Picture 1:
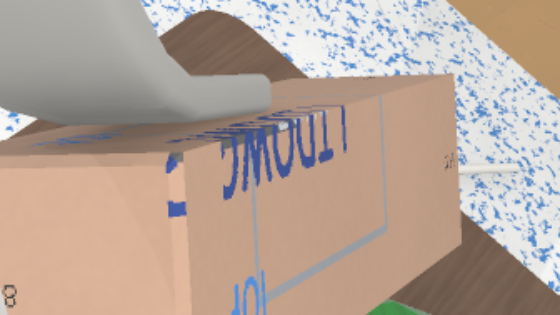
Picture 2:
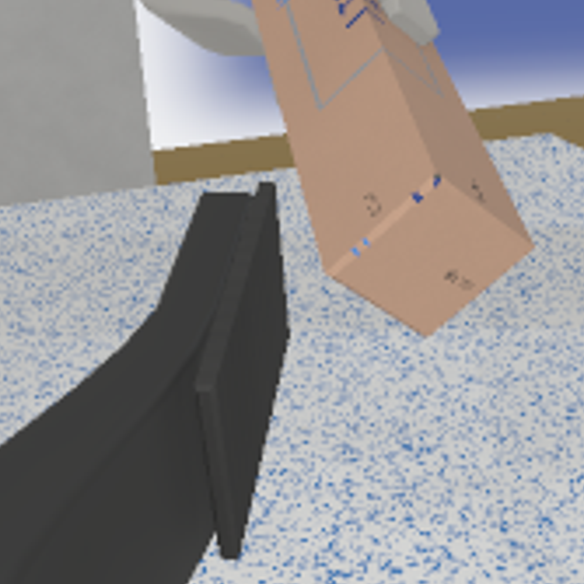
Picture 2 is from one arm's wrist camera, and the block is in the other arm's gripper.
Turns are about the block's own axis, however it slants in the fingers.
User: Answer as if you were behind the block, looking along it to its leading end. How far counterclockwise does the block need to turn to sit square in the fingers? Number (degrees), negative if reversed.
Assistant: 0
